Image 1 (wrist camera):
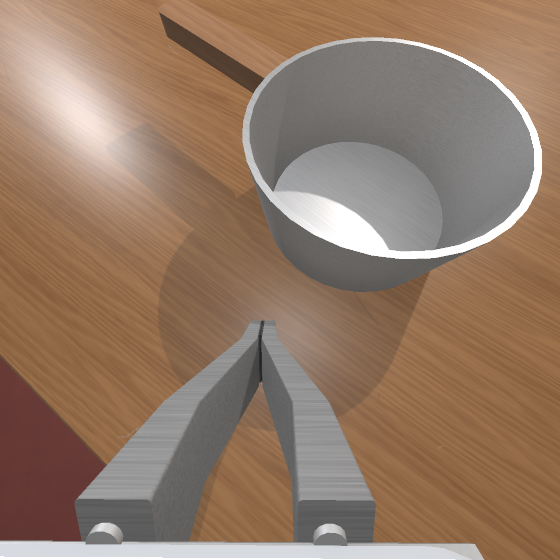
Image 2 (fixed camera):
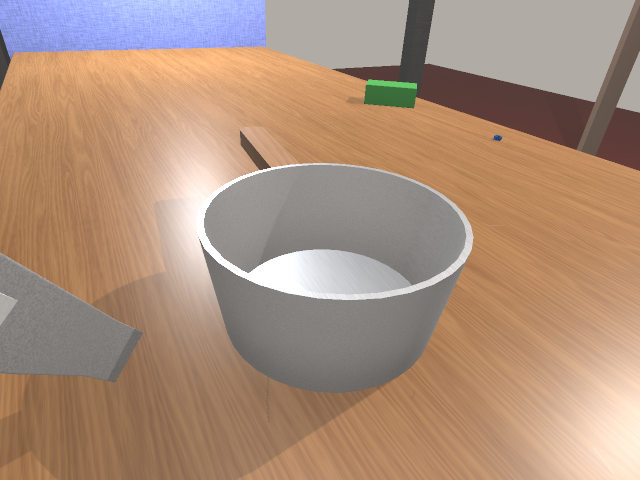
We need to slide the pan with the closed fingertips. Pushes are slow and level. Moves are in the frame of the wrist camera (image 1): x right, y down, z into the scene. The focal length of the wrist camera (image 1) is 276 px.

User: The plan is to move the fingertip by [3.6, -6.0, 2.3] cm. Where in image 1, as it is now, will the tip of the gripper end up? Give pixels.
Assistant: [326, 233]

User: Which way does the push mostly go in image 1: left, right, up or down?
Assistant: up

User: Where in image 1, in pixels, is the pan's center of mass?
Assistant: [357, 179]

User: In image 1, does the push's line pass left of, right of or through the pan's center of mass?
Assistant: Through it

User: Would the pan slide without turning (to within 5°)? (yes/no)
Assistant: yes
